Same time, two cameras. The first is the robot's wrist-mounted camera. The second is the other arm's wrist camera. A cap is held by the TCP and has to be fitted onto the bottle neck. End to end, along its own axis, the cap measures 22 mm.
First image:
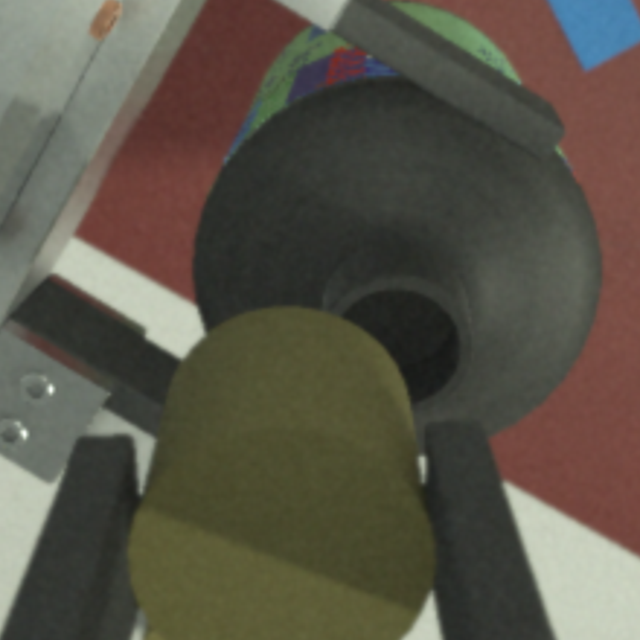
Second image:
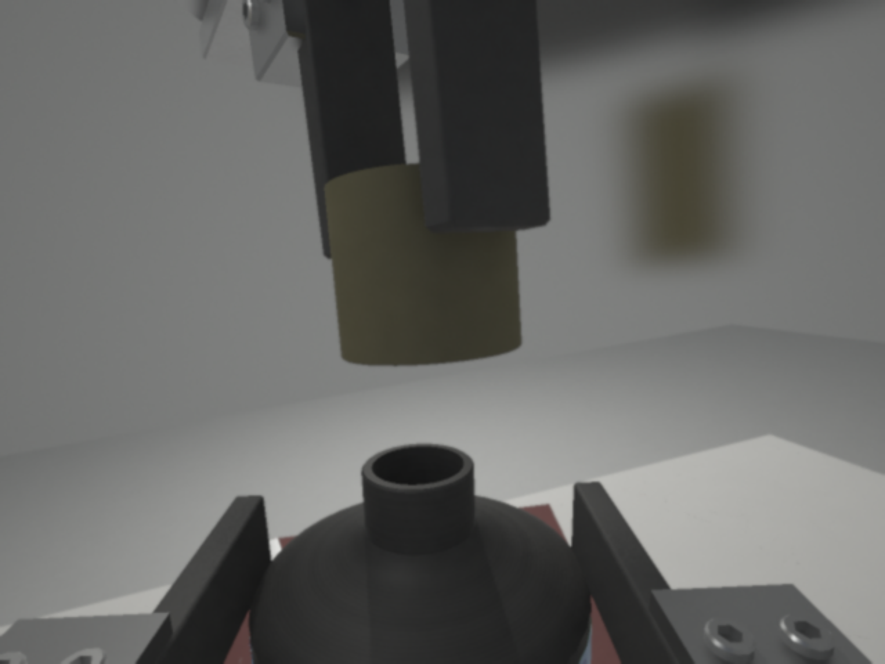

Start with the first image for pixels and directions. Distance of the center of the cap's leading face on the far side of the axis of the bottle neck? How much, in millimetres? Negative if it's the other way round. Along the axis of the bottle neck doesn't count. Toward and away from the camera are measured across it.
-2.6
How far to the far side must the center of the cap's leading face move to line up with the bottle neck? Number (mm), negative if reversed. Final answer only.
2.6
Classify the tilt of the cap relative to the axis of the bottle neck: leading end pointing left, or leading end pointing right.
left
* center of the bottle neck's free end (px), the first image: [395, 348]
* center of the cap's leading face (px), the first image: [287, 417]
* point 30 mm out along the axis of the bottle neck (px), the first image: [400, 499]
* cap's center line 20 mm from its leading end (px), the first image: [282, 546]
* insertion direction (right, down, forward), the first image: [0.07, -0.28, 0.96]
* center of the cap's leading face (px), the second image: [432, 350]
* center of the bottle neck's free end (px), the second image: [418, 463]
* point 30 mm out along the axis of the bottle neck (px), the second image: [410, 285]
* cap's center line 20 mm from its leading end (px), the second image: [421, 201]
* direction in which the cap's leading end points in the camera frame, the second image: [0.07, 0.99, 0.13]
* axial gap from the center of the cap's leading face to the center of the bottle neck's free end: 21.7 mm
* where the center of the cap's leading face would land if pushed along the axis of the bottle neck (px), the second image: [437, 495]
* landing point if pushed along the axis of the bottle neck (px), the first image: [303, 322]
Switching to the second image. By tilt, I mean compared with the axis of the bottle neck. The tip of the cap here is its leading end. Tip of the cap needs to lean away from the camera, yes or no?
Yes
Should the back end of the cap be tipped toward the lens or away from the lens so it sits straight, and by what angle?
Toward the lens, 3°
